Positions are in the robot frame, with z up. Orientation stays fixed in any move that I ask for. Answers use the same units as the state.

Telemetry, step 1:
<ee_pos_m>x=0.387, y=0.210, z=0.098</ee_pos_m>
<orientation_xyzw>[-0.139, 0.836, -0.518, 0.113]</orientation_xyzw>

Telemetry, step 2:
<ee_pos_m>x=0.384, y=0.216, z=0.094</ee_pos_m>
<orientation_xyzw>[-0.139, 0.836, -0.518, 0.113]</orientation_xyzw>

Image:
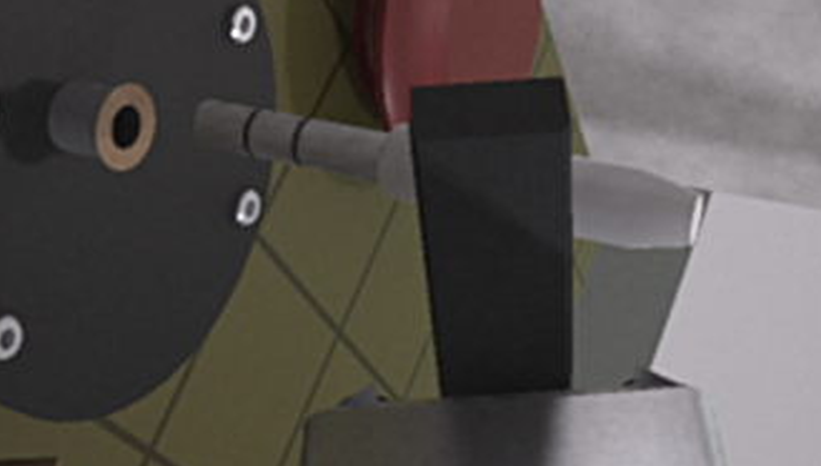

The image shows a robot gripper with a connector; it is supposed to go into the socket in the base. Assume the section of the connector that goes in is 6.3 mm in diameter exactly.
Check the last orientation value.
[-0.139, 0.836, -0.518, 0.113]
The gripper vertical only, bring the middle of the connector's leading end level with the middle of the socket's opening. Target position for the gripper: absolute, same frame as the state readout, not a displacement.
x=0.384, y=0.216, z=0.083
